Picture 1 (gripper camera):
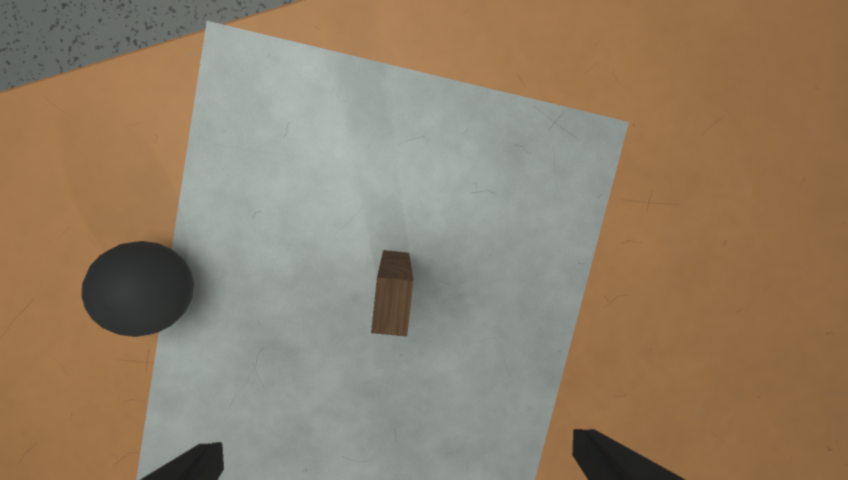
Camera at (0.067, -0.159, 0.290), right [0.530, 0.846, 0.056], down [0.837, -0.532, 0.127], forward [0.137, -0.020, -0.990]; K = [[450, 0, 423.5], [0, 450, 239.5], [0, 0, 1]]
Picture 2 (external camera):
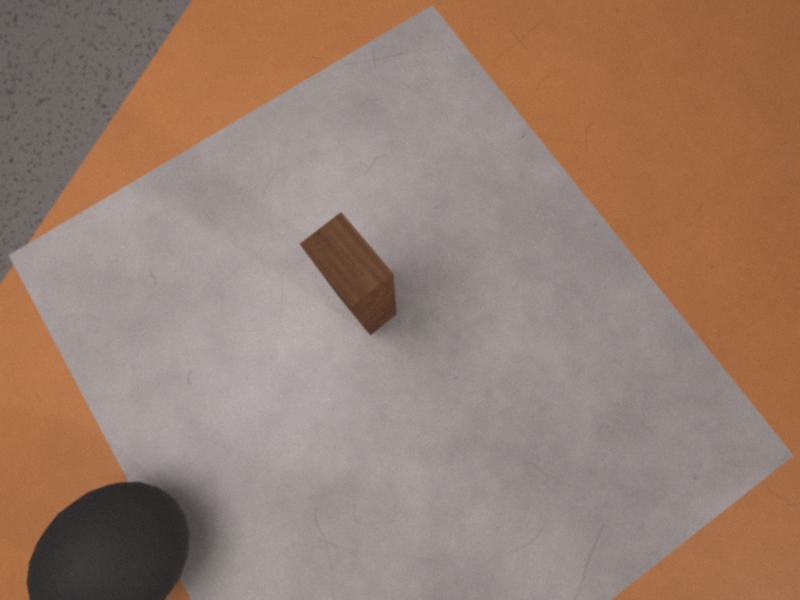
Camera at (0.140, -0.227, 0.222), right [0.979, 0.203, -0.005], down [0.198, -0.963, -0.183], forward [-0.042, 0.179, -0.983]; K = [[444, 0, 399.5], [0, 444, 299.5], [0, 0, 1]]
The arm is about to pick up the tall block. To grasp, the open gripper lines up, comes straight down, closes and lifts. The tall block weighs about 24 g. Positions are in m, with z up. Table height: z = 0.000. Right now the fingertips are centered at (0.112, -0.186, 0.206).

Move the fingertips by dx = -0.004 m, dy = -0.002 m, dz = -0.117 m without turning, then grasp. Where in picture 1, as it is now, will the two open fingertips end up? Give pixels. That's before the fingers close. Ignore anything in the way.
(315, 295) and (467, 292)

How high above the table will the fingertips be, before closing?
0.090 m

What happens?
The fingers miss it, and close on air.

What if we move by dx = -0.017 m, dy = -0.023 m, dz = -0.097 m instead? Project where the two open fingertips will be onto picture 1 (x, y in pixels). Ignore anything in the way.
(243, 308) and (414, 304)

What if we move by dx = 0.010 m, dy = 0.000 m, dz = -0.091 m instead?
(327, 337) and (498, 333)

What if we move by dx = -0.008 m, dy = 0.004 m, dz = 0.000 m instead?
(216, 411) and (569, 399)

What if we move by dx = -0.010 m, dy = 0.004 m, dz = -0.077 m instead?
(299, 300) and (488, 296)

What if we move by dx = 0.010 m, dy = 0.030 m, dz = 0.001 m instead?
(381, 418) and (722, 406)

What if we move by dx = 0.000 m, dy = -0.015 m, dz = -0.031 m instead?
(221, 414) and (482, 405)
